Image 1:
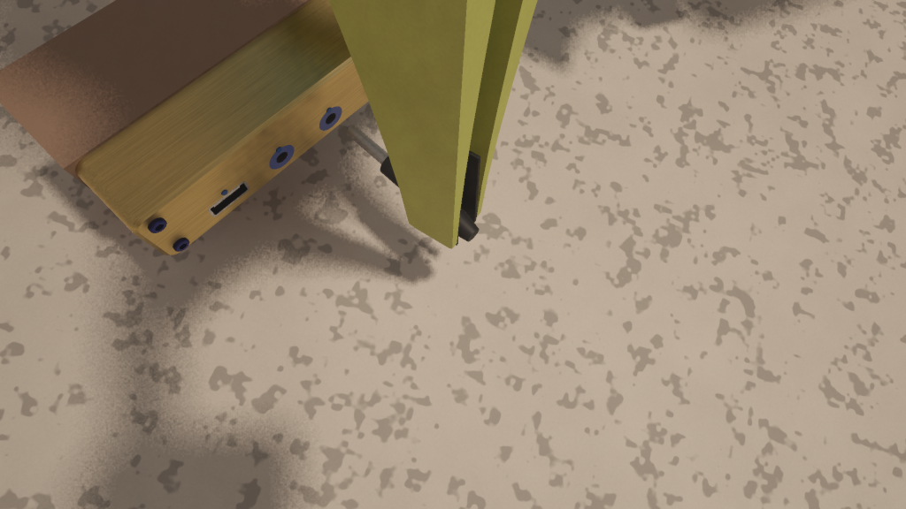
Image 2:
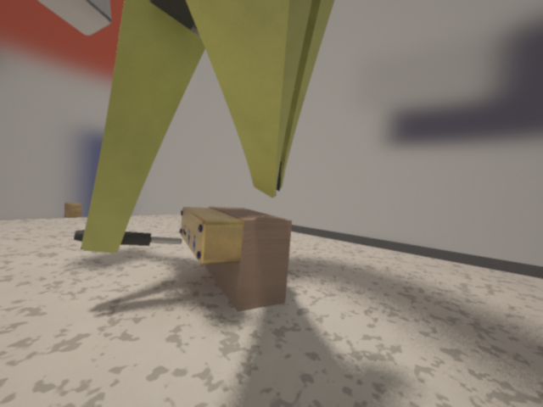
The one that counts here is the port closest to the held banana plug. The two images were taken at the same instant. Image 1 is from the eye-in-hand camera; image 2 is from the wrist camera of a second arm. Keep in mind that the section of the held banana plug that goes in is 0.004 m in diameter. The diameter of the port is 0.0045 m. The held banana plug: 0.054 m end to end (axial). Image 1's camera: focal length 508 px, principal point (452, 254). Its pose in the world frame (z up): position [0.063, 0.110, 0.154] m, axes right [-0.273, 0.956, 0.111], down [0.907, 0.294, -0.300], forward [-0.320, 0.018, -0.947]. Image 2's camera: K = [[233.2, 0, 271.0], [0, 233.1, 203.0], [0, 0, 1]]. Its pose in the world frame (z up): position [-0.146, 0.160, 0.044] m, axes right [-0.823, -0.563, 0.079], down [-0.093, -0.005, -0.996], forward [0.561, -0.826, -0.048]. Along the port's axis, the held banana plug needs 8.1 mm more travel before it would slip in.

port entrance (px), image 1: (330, 118)
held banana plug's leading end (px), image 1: (349, 128)
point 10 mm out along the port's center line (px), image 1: (352, 138)
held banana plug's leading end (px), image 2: (181, 241)
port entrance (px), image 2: (194, 244)
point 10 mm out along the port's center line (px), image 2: (178, 244)
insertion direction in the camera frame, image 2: [0.88, 0.05, 0.48]
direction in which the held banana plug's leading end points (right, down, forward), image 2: [0.87, 0.14, 0.48]
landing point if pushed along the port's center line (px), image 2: (194, 240)
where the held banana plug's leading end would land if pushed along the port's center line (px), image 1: (332, 112)
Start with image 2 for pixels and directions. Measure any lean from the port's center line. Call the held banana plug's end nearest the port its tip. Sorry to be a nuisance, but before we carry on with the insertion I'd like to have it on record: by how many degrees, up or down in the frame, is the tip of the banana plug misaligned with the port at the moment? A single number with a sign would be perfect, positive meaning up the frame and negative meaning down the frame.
-5°
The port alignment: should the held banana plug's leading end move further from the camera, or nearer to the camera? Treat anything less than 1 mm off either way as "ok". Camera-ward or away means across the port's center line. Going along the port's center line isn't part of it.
further
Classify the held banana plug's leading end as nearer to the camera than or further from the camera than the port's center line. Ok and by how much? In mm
nearer, 2 mm
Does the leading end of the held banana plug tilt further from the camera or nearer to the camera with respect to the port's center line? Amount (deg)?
further, 1°
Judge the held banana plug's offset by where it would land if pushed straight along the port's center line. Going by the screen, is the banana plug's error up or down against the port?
The error is up on the screen.
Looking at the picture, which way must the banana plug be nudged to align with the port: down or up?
Down
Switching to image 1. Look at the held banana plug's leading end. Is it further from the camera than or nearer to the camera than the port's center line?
nearer
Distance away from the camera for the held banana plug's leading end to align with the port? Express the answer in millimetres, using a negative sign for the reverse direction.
2
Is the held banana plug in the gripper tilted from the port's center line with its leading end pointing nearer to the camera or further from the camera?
further
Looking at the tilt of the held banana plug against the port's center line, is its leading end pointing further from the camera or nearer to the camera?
further
